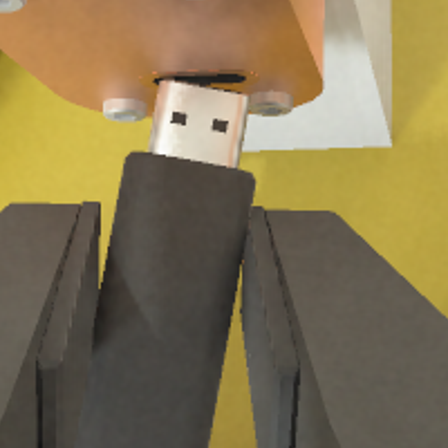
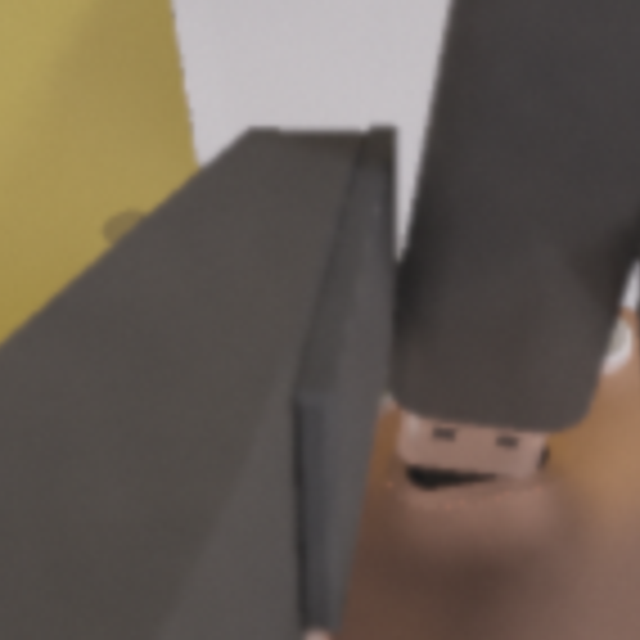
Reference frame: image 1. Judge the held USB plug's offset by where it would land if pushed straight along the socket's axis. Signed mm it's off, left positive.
-0.6 mm

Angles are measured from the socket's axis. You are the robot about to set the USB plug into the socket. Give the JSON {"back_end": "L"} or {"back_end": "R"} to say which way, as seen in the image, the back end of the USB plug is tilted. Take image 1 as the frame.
{"back_end": "L"}

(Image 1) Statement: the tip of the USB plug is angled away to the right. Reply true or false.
true

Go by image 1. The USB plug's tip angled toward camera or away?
toward

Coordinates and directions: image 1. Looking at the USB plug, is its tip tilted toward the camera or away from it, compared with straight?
toward

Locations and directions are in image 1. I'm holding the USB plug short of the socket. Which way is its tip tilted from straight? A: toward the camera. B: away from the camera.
A
